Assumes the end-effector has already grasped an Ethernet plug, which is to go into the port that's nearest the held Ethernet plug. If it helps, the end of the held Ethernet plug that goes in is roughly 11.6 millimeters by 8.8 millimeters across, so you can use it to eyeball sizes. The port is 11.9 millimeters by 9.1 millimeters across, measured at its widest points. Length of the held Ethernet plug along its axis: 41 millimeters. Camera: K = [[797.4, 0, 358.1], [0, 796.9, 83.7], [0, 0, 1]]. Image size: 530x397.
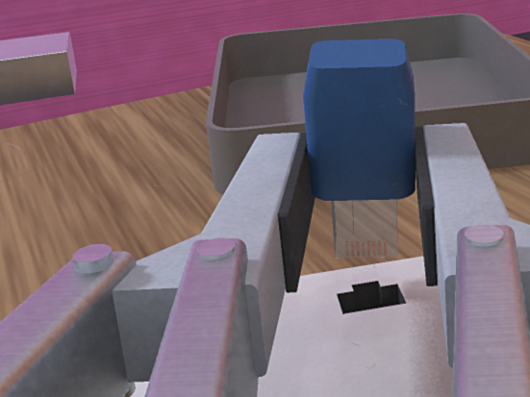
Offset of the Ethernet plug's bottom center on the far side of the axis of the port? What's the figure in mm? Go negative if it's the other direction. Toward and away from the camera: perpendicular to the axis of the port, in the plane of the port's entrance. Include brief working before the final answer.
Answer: Bottom at (366,246), port at (370,298)
Gap along the axis ≈ 8.4 mm
Pushed straight in, it lands at (369,285)
Its miss has a component of 13.3 px away from the camera
Scale that way ≈ 2.95 px/mm
Offset = 13.3 / 2.95 = 4.5 mm
=> 4.5

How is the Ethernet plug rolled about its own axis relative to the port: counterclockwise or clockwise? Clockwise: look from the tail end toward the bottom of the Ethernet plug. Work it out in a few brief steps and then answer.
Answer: Across its bottom, its midline runs from (335,246) to (397,245)
Matched to the port, that would run from (336,251) to (396,241)
So it's rolled about 13° clockwise
=> Clockwise

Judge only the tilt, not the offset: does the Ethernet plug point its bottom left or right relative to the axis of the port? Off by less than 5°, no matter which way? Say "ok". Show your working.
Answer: Bottom at (366,246)
30 mm back along its center line: (360,110)
If it were straight, that would be at (356,95)
The difference has a component of 2.8 px right
At about 5.79 px/mm, that's 2.8 / 5.79 = 0.5 mm
Its tail end leans asin(0.5 / 30) = 1° that way, so its bottom points left
=> ok

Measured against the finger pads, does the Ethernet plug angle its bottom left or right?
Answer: Left

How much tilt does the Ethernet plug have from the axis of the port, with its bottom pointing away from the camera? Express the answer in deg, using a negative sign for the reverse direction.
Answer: 12

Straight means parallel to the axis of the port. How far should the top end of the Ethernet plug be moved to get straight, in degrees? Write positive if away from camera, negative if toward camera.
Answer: +12°

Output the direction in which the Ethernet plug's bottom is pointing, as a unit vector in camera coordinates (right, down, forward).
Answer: [0.04, 0.87, 0.49]
